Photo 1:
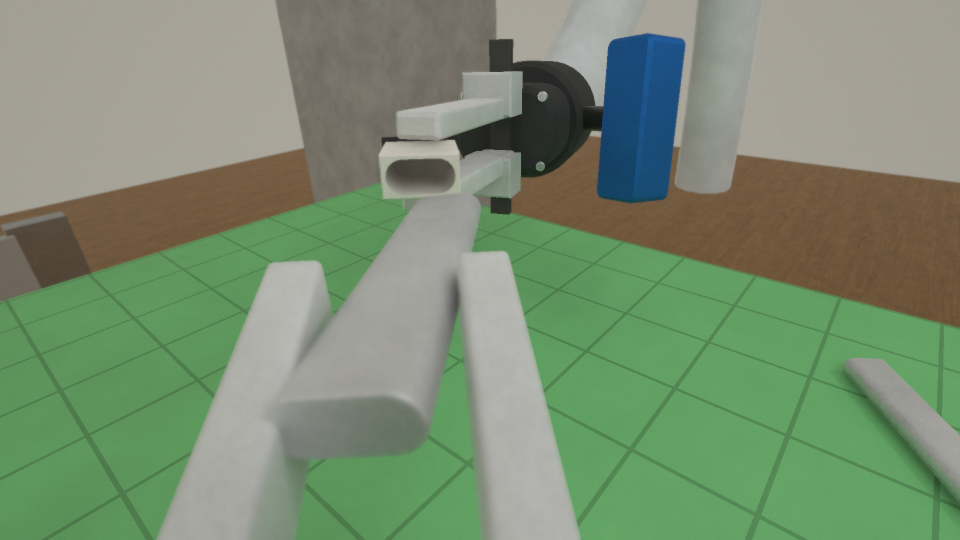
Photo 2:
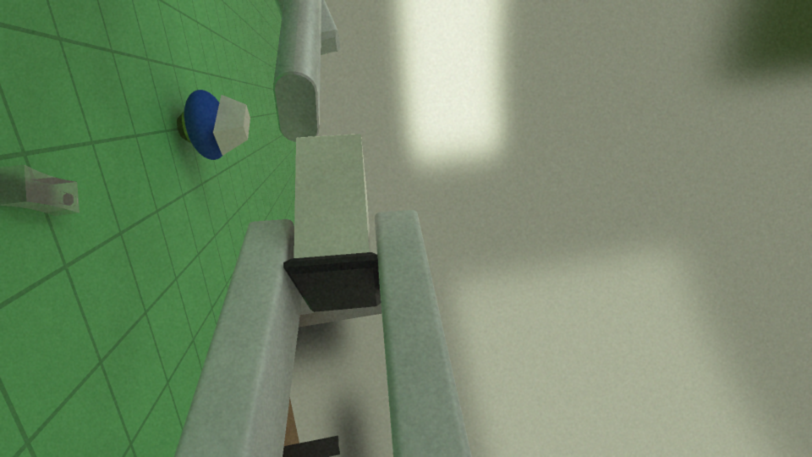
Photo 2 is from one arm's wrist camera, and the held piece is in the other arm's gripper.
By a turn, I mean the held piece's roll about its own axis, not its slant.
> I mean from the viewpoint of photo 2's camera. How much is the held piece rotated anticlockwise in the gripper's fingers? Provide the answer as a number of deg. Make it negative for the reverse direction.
-6.4

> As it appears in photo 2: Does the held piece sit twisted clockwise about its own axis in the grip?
Yes

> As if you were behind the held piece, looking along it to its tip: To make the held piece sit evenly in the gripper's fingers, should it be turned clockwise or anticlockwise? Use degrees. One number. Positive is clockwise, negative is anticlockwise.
6.4

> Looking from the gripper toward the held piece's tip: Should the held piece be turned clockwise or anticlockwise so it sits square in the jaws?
Clockwise
